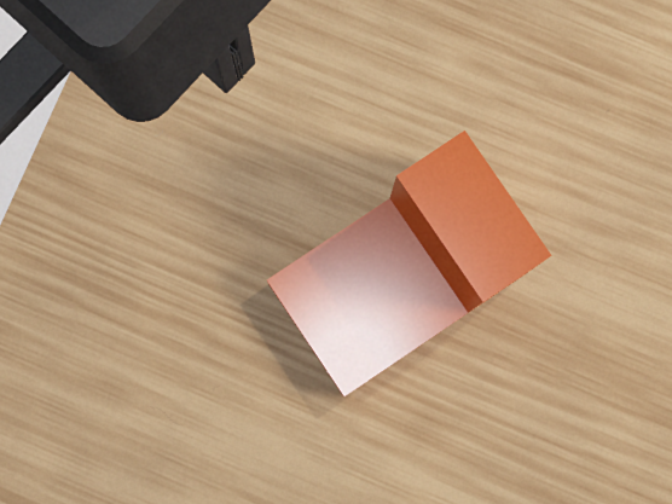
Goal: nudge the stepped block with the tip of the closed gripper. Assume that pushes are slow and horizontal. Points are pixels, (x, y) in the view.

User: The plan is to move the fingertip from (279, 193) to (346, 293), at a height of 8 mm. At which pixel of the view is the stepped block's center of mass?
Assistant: (430, 252)

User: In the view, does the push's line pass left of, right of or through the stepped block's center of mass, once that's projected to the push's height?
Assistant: Left of it

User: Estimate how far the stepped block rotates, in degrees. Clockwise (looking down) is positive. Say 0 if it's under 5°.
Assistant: -28
